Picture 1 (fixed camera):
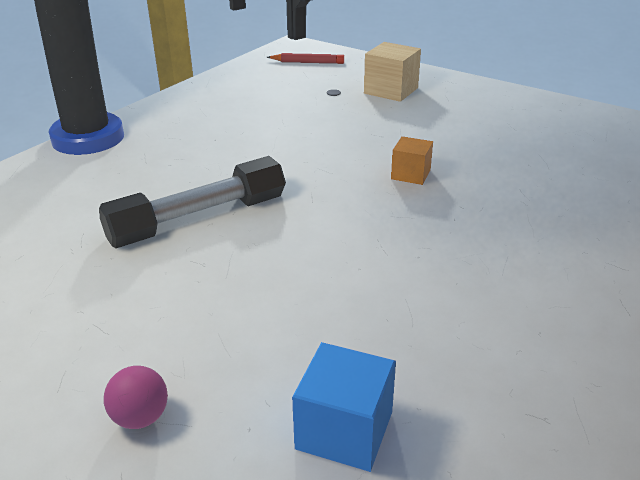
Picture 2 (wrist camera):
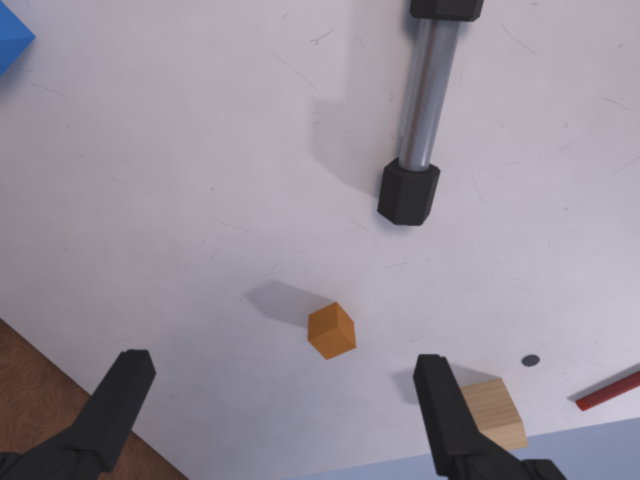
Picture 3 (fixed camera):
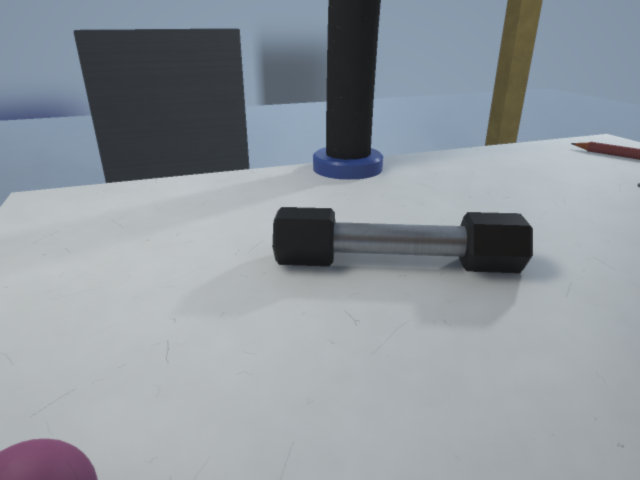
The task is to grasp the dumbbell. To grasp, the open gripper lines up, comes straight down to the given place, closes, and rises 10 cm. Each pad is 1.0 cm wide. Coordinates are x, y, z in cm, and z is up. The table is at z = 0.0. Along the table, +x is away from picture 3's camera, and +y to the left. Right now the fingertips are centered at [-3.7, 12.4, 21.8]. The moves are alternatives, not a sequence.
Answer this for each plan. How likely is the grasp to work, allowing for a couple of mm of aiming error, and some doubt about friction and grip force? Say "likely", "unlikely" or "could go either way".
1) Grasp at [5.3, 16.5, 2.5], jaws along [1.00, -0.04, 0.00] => could go either way
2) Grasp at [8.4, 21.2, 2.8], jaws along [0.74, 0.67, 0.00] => unlikely
